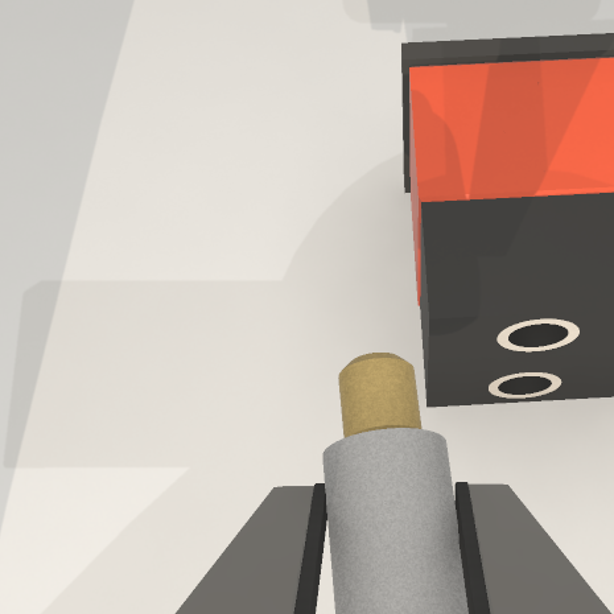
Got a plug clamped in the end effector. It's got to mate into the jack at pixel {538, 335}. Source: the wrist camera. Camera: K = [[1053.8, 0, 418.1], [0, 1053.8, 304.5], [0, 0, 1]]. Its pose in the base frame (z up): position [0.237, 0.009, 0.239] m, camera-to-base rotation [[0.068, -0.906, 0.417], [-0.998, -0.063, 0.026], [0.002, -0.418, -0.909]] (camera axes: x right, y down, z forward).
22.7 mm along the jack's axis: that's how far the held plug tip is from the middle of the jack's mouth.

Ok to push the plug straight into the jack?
No. Tilt the plug's back end 3.5° left, pivoting on its tip. Shift the plug 28.7 mm right and 49.5 mm farther from the camera. Then push it straight in.
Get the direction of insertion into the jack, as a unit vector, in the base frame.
[0.99, 0.13, 0.00]
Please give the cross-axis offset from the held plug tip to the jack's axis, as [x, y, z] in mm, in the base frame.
[4.2, -32.2, -47.1]
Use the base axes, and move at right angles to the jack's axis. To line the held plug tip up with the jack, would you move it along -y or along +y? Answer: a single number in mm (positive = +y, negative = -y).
-32.2
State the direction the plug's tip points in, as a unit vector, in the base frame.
[0.98, 0.19, -0.03]
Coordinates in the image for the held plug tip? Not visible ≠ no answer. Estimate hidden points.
(375, 363)
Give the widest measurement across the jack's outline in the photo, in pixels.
61 px
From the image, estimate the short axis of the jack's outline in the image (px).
23 px
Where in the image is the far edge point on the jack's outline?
(537, 347)
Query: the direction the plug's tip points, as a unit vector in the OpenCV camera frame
[-0.12, -0.89, 0.45]
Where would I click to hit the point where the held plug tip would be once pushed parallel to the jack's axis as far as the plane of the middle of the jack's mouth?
(369, 232)
